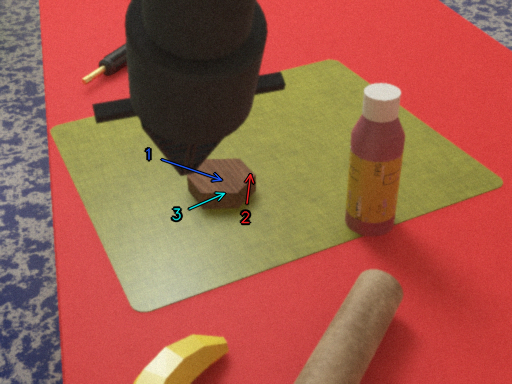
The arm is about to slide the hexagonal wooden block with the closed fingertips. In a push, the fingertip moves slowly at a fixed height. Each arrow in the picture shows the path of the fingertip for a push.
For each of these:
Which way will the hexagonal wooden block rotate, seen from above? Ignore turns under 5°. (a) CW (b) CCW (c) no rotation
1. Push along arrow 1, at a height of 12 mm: c
